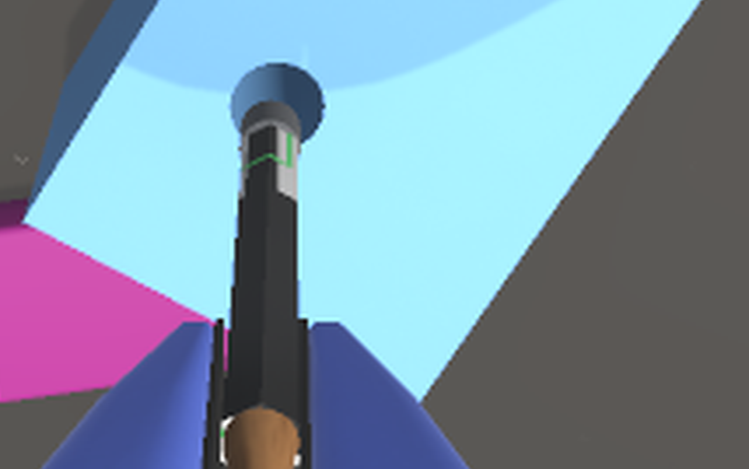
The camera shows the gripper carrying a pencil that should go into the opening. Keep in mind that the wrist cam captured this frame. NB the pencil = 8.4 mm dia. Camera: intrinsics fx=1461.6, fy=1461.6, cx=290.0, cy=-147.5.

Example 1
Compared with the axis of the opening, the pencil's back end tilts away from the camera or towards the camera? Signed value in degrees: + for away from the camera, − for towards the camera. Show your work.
Leading end at (270, 125)
50 mm back along its center line: (264, 318)
If it were straight, that would be at (281, 319)
The difference has a component of 1.5 px towards the camera
At about 8.39 px/mm, that's 1.5 / 8.39 = 0.2 mm
Its back end leans asin(0.2 / 50) = 0° that way
=> 0
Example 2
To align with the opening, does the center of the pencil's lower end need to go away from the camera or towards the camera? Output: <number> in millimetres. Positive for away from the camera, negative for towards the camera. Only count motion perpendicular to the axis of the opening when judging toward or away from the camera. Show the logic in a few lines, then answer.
Leading end at (270, 125), opening at (277, 107)
Gap along the axis ≈ 0.3 mm
Pushed straight in, it lands at (270, 124)
Its miss has a component of 17.1 px away from the camera
Scale that way ≈ 6.63 px/mm
Offset = 17.1 / 6.63 = 2.6 mm
=> -2.6
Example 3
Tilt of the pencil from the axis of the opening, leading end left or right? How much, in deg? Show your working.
Leading end at (270, 125)
50 mm back along its center line: (264, 318)
If it were straight, that would be at (281, 319)
The difference has a component of 17.4 px left
At about 9.36 px/mm, that's 17.4 / 9.36 = 1.9 mm
Its back end leans asin(1.9 / 50) = 2° that way, so its leading end points right
=> right, 2°
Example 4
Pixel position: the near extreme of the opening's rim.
(274, 62)
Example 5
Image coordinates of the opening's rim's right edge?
(324, 103)
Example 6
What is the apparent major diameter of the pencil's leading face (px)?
45 px
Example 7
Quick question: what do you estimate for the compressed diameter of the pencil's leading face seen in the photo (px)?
42 px
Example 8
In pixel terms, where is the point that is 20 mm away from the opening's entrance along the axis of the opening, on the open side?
(281, 170)
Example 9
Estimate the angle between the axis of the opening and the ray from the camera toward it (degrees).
23°
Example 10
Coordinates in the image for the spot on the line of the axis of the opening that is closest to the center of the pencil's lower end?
(277, 107)
